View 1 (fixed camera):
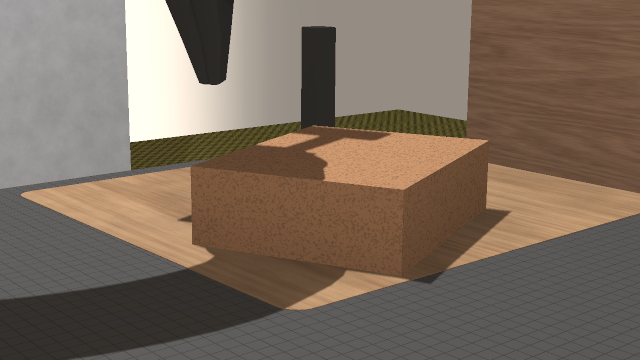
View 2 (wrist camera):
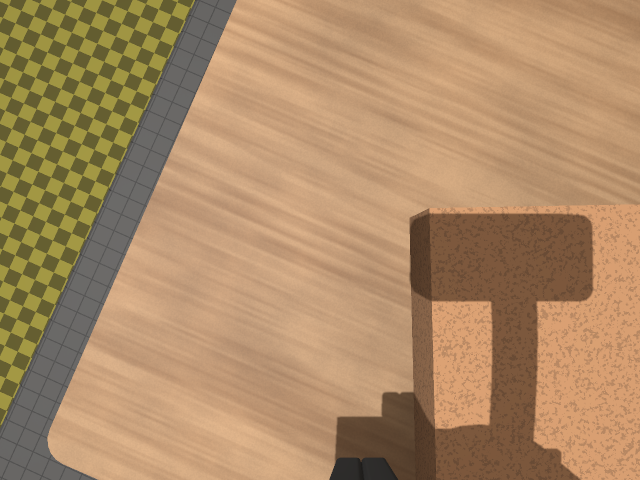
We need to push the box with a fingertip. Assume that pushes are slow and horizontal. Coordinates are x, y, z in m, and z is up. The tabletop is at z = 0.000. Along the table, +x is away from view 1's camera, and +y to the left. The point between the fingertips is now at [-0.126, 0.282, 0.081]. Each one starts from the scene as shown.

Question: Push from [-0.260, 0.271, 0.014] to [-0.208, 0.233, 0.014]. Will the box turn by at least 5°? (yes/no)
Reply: no

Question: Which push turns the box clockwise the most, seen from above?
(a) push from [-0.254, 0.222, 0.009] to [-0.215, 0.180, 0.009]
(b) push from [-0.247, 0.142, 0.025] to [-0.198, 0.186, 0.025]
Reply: (b)

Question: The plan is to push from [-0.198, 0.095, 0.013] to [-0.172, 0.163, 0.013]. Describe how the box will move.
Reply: It slides along with almost no turn.

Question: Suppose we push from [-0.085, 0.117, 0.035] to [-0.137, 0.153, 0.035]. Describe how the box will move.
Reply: It slides, and turns clockwise by about 5° (seen from above).

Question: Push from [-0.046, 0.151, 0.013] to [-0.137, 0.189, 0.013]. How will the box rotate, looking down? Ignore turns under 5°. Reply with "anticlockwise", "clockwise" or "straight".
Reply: straight

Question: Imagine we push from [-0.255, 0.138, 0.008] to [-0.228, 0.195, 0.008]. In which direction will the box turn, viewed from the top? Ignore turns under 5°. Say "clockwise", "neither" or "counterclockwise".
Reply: clockwise
